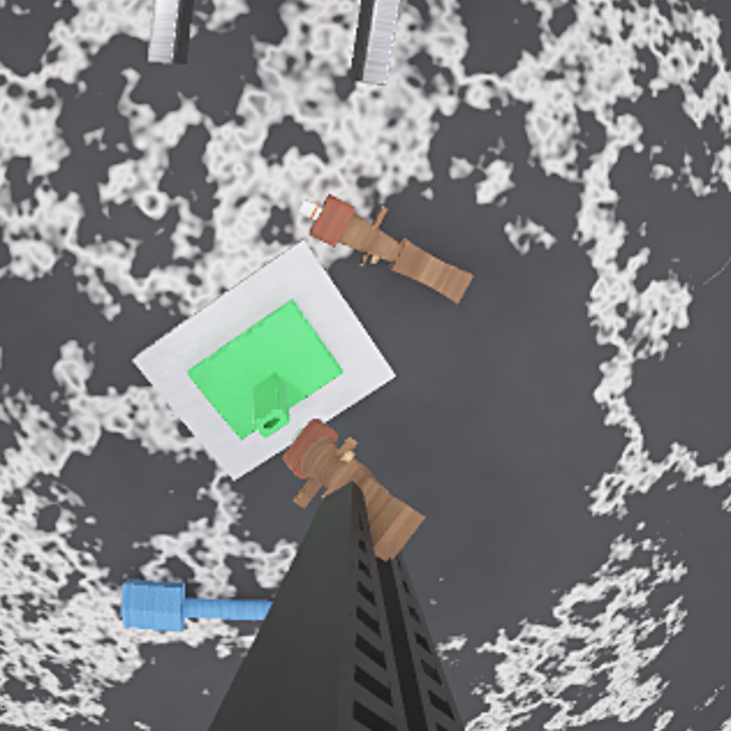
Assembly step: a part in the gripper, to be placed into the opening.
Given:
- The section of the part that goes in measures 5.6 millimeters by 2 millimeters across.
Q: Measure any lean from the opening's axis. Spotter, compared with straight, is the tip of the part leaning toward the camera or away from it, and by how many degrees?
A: Away from the camera, 7.2°
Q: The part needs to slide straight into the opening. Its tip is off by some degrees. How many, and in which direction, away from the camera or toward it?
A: 7.2 degrees, away from the camera.
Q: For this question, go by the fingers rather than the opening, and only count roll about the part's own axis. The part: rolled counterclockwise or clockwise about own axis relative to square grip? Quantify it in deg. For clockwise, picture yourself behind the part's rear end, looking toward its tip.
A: Can't tell exactly from this view: somewhere between 3.0° clockwise and 32.0° counterclockwise. A closer look or another angle would help.
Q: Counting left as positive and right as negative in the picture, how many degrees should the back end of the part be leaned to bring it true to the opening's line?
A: 14.2°
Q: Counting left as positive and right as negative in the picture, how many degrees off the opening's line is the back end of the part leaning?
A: -14.2°
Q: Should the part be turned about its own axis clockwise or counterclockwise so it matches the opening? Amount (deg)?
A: Can't tell exactly from this view: probably between 27.0° clockwise and 7.0° counterclockwise. I'd look again from closer, or from another side.
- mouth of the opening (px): [271, 423]
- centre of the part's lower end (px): [297, 435]
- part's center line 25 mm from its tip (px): [326, 464]
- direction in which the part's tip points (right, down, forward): [-0.38, -0.16, 0.91]
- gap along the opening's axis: 12.4 mm
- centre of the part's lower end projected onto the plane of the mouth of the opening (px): [294, 417]
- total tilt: 15.9°
